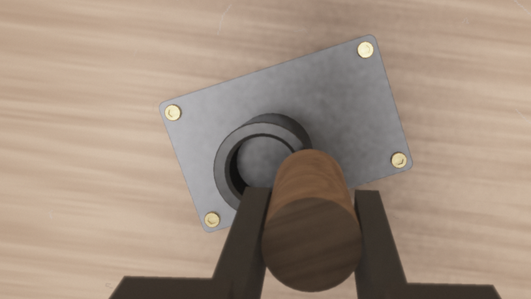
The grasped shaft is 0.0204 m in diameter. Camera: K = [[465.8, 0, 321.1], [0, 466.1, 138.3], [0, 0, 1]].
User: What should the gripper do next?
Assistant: Swing the grasped shaft's back end 3° toward the top of the picture, pivoting on its leading end. Shift the grasped shaft 15.8 mm to the left. Then guide it straight in.

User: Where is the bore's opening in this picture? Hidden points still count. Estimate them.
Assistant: (262, 171)

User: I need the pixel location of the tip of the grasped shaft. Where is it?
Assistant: (309, 182)

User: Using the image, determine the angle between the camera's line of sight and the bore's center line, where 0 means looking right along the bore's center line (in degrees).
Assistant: 13

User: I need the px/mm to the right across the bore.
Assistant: 3.0

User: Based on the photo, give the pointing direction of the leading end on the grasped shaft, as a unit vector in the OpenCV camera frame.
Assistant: [-0.04, -0.19, 0.98]

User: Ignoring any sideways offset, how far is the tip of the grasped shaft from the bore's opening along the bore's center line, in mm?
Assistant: Hard to tell when looking along the axis: probably 11 to 28 mm. A side view would settle it.

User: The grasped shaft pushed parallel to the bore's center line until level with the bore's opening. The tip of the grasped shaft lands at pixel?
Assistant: (310, 171)

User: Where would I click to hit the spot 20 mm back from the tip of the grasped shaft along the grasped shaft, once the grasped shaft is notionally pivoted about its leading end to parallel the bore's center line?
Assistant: (308, 201)
